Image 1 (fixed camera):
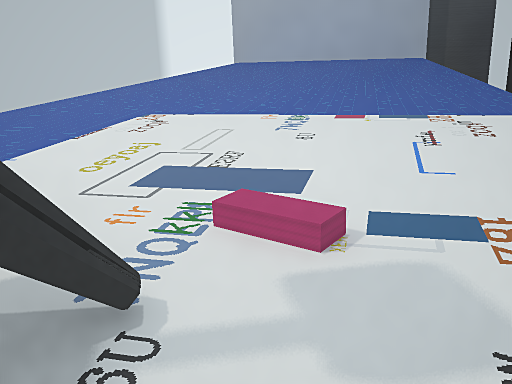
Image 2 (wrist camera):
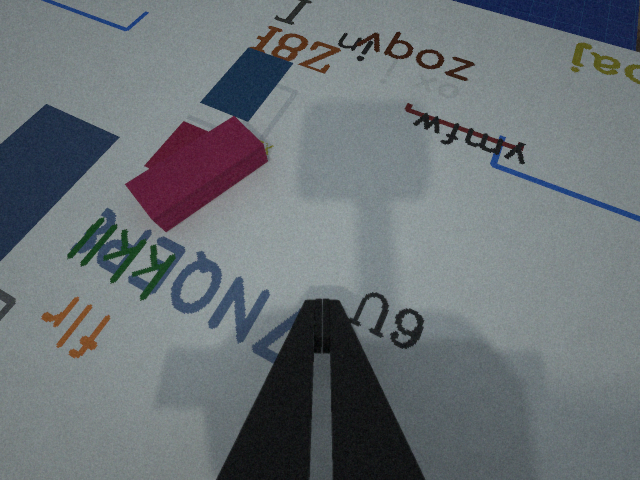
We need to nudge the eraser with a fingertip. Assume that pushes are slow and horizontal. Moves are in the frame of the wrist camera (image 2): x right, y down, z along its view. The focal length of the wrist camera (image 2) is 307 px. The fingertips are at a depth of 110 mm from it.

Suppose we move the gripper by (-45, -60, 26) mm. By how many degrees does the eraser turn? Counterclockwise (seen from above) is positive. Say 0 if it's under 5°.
26

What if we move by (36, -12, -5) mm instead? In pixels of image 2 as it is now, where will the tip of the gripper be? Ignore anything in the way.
(428, 273)

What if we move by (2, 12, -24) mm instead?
(331, 365)

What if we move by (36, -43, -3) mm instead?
(424, 184)
